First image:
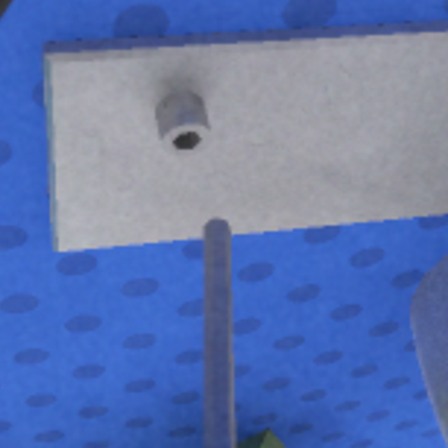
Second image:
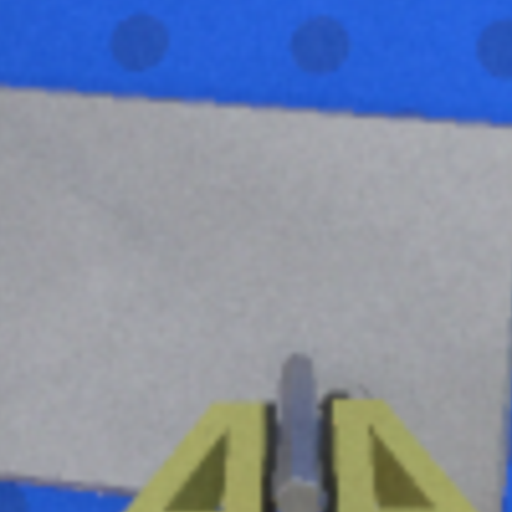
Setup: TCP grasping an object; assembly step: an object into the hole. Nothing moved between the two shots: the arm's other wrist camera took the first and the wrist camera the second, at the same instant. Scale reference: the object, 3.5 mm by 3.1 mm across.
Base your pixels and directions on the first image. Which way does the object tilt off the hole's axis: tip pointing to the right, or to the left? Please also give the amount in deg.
right, 8 degrees

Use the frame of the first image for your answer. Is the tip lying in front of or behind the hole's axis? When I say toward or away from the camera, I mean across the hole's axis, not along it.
behind

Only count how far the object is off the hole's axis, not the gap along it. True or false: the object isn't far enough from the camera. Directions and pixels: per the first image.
False

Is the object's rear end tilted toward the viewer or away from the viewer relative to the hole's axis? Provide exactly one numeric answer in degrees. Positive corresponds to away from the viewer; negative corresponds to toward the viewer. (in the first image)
-17

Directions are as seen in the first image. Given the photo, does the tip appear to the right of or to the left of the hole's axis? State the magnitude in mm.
right, 1.4 mm

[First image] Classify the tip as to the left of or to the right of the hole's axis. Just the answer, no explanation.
right

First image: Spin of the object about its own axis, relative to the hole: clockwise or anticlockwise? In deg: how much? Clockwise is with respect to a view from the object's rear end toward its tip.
Unclear from this view: probably between 19 degrees clockwise and 16 degrees anticlockwise. I'd look again from closer, or from another side.
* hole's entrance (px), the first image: (186, 140)
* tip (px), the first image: (217, 226)
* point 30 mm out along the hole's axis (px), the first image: (231, 341)
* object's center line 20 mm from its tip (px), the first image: (218, 341)
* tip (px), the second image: (298, 369)
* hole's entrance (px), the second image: (335, 408)
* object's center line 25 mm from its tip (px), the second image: (298, 410)
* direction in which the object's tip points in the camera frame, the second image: [-0.01, 0.07, 1.00]
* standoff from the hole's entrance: 12.2 mm
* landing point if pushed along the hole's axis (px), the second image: (319, 385)
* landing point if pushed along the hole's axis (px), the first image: (199, 150)

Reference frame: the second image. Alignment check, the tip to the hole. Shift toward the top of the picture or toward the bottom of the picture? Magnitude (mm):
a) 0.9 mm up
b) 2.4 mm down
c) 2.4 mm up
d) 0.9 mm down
b

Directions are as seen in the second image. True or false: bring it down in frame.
True
